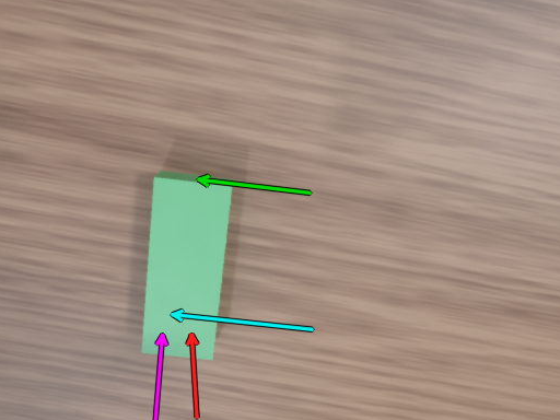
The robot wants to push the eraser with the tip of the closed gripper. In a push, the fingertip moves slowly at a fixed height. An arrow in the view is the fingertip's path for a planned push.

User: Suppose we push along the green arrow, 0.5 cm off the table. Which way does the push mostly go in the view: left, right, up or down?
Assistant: left

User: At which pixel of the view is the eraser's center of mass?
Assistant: (187, 266)

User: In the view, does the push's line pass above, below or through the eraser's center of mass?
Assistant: Above it

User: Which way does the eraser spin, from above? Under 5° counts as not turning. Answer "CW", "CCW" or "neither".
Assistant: CCW
